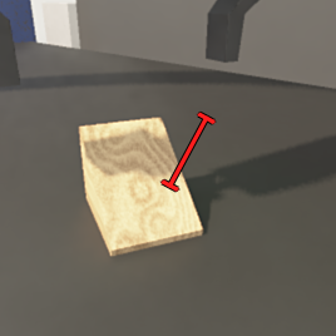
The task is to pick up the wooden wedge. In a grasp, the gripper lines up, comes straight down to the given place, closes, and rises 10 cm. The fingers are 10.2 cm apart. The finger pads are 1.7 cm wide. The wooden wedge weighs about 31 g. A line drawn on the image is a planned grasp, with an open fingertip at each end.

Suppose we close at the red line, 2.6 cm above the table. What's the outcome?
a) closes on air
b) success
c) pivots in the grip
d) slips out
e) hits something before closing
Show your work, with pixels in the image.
Open fingertips: [170, 185] and [206, 118]
Way in: clear.
The fingers overlap it by 0.5 cm from their tips.
They meet a corner or a slope.
That's too steep for friction to hold.
Answer: d
